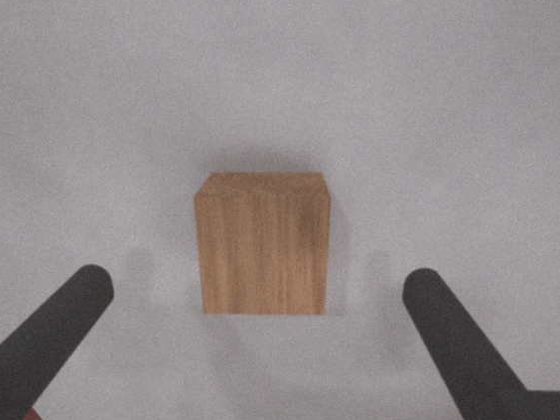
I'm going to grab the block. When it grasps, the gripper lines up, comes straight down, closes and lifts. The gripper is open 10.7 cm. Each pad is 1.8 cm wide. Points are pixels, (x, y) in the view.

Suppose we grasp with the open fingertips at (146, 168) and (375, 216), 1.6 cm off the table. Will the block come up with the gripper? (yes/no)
yes
